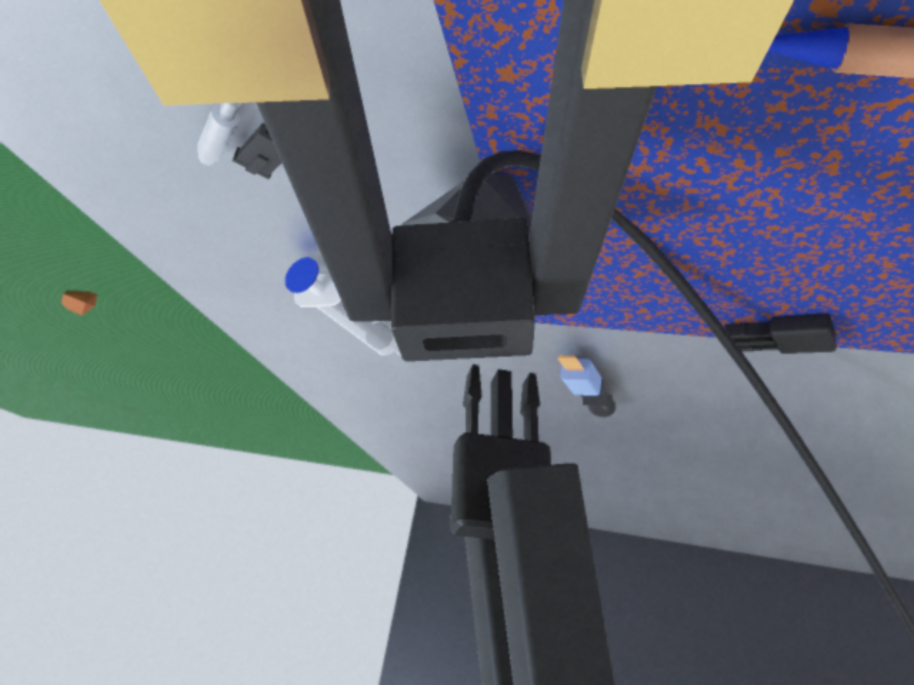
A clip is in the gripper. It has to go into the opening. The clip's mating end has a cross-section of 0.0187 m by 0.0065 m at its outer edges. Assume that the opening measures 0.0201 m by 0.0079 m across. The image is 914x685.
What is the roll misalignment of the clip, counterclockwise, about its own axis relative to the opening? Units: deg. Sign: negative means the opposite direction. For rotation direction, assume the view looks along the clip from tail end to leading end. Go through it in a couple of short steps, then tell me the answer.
Across its leading end, its midline runs from (469,370) to (532,379)
Matched to the opening, that would run from (468,375) to (534,374)
So it's rolled about 17° clockwise
So: -17

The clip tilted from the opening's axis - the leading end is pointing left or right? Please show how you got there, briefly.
Leading end at (501,374)
20 mm back along its center line: (501,446)
If it were straight, that would be at (505,451)
The difference has a component of 3.8 px left
At about 4.14 px/mm, that's 3.8 / 4.14 = 0.9 mm
Its tail end leans asin(0.9 / 20) = 3° that way, so its leading end points right
So: Right

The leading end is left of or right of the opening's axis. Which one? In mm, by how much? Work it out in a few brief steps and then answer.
Leading end at (501,374), opening at (465,343)
Gap along the axis ≈ 3.5 mm
Pushed straight in, it lands at (500,362)
Its miss has a component of 34.6 px right
Scale that way ≈ 4.02 px/mm
Offset = 34.6 / 4.02 = 8.6 mm
So: Right, 8.6 mm

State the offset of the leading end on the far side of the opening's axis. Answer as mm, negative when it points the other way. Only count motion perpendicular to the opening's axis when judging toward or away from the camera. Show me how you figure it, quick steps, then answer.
Leading end at (501,374), opening at (465,343)
Gap along the axis ≈ 3.5 mm
Pushed straight in, it lands at (500,362)
Its miss has a component of 20.8 px away from the camera
Scale that way ≈ 1.55 px/mm
Offset = 20.8 / 1.55 = 13.4 mm
So: 13.4

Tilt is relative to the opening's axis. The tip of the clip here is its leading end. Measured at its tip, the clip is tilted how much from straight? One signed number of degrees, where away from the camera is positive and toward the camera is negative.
+10°

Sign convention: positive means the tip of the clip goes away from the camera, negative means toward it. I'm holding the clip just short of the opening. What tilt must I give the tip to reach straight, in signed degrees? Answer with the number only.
-10

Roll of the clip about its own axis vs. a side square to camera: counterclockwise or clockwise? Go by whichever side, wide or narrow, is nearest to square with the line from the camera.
Clockwise

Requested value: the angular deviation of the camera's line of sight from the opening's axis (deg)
66°

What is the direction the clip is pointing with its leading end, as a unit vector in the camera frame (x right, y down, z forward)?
[0.03, -0.83, 0.55]
